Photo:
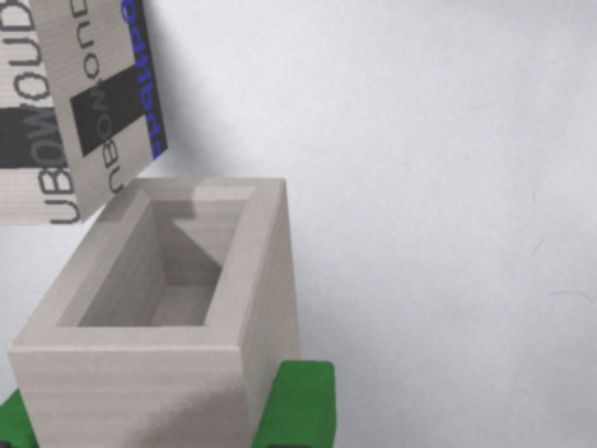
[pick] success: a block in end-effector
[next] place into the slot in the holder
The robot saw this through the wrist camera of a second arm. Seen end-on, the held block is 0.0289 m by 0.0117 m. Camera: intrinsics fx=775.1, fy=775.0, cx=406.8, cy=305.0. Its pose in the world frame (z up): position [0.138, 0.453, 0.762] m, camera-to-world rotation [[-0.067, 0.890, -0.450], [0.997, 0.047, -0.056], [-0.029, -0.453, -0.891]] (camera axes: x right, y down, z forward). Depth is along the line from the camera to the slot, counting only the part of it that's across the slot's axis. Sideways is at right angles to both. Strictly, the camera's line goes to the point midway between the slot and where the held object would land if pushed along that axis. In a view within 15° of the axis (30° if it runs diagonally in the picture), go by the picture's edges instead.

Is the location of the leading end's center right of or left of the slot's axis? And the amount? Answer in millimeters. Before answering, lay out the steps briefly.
Leading end at (86, 182), slot at (170, 246)
Gap along the axis ≈ 3.2 mm
Pushed straight in, it lands at (91, 205)
Its miss has a component of 68.7 px left
Scale that way ≈ 8.51 px/mm
Offset = 68.7 / 8.51 = 8.1 mm
Answer: left, 8.1 mm
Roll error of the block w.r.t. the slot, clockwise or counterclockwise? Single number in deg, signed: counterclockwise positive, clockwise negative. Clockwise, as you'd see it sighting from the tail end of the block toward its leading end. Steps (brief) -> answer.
Across its leading end, its midline runs from (41, 182) to (130, 182)
Matched to the slot, that would run from (39, 183) to (132, 180)
So it's rolled about 4° clockwise
Answer: -4
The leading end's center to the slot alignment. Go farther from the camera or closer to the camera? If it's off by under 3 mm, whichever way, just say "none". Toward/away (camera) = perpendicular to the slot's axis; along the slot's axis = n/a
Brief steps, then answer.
Leading end at (86, 182), slot at (170, 246)
Gap along the axis ≈ 3.2 mm
Pushed straight in, it lands at (91, 205)
Its miss has a component of 53.4 px farther from the camera
Scale that way ≈ 3.63 px/mm
Offset = 53.4 / 3.63 = 14.7 mm
Answer: closer
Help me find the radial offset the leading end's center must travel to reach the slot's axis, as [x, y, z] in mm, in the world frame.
[8.5, 13.7, 4.7]
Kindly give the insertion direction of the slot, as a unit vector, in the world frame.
[0.49, 0.00, -0.87]
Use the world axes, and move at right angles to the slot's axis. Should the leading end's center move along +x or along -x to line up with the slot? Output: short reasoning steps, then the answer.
Move right ≈ 8.1 mm, along [-0.38, 0.90, -0.21]
Move farther from the camera ≈ -14.7 mm, along [-0.78, -0.44, -0.44]
x: 8.1 × -0.38 + -14.7 × -0.78 = 8.4 mm
Answer: +x
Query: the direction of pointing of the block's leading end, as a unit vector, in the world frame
[0.57, 0.04, -0.82]
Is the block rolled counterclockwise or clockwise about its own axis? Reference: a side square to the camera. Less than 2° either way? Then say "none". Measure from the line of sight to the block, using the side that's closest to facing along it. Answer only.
clockwise
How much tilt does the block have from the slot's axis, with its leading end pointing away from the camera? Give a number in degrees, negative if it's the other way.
-6
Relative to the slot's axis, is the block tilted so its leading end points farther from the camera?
no
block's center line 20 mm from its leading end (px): (47, 16)
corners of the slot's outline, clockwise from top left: (148, 191), (245, 191), (200, 319), (72, 319)
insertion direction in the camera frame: [-0.01, 0.83, 0.56]
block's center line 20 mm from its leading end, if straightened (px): (46, 19)
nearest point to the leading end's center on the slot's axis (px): (166, 222)
